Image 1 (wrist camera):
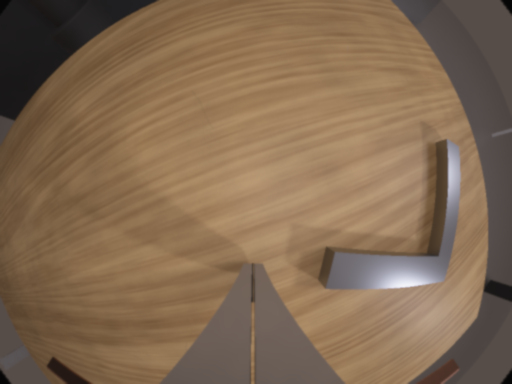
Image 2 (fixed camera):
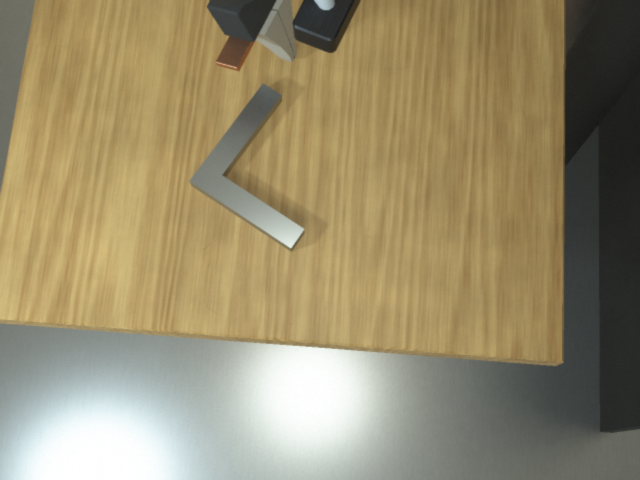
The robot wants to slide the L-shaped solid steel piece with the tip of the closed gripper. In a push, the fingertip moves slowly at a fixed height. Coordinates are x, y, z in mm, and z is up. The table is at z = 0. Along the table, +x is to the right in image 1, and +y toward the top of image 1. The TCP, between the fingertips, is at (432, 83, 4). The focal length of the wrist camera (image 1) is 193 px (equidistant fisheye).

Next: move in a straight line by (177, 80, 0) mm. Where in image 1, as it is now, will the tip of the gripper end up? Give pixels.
(453, 151)

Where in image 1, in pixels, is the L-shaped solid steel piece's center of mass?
(425, 235)

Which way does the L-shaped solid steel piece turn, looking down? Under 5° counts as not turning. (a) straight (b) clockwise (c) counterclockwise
b
